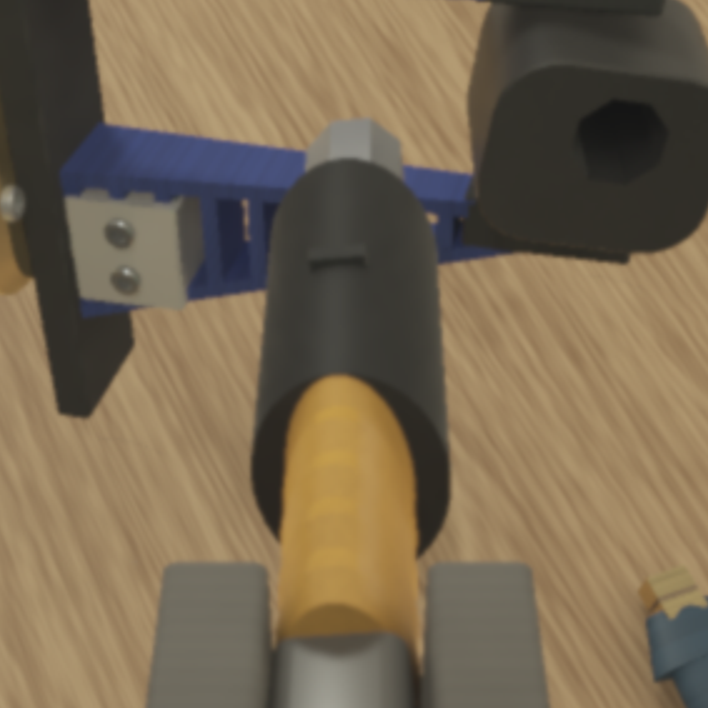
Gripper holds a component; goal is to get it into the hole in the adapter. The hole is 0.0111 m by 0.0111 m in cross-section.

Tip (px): (355, 159)
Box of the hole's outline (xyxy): [571, 99, 667, 184]
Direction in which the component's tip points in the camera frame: [0.01, -0.67, 0.75]
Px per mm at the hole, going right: 8.4
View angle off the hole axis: 31°
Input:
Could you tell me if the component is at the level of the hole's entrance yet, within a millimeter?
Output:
No
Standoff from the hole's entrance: 8.6 mm
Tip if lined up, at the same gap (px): (629, 179)
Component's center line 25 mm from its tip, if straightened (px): (354, 283)
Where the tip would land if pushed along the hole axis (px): (356, 122)
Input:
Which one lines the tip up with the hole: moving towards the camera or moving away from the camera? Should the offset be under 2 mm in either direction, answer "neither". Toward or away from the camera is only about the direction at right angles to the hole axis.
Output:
Away
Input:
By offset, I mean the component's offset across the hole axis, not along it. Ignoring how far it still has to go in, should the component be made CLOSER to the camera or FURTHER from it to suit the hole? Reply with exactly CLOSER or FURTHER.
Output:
FURTHER
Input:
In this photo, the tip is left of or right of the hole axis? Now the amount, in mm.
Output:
30.9 mm left
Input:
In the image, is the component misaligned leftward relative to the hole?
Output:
Yes
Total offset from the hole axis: 31.9 mm
